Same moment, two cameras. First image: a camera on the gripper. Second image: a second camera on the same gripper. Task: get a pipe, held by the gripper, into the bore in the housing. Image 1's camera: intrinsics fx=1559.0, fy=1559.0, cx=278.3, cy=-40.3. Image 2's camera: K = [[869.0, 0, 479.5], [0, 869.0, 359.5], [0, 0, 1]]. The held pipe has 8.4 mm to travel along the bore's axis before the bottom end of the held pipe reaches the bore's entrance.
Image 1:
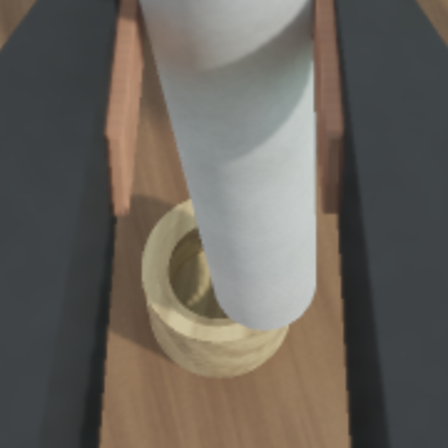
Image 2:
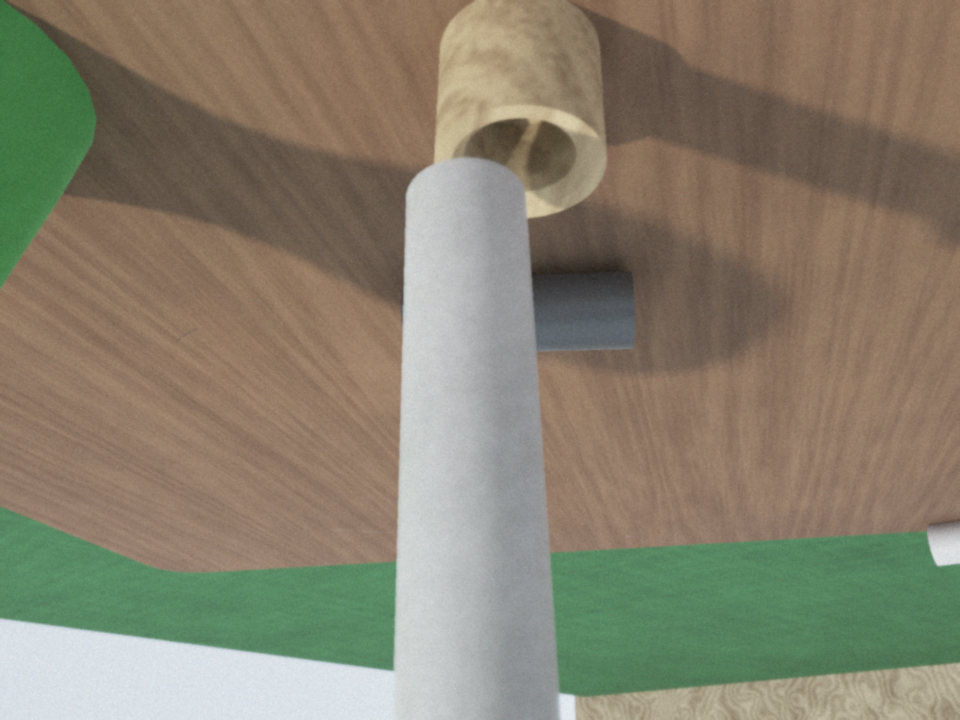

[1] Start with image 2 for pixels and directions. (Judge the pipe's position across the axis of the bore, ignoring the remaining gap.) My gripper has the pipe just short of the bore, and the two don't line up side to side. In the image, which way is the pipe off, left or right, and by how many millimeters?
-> Left, 6.1 mm
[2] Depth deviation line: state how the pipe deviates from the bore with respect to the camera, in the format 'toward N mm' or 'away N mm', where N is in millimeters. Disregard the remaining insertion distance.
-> toward 4.4 mm
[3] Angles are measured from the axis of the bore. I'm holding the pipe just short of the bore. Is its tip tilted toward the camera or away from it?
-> Away from the camera.
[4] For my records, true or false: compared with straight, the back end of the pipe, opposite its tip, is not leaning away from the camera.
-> True
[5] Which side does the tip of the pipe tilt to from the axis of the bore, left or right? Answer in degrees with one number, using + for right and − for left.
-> -2
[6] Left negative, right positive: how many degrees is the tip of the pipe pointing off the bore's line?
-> -2°
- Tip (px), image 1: x=264, y=278
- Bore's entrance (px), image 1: x=218, y=266
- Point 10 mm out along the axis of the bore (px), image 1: x=216, y=240
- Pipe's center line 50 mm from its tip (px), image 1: x=247, y=150
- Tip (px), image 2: x=466, y=200
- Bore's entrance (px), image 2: x=520, y=166
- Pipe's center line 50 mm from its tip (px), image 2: x=476, y=680
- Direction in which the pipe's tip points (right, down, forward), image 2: [-0.02, -0.86, 0.51]
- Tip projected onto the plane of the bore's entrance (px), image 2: x=467, y=140
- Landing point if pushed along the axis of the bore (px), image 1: x=264, y=298
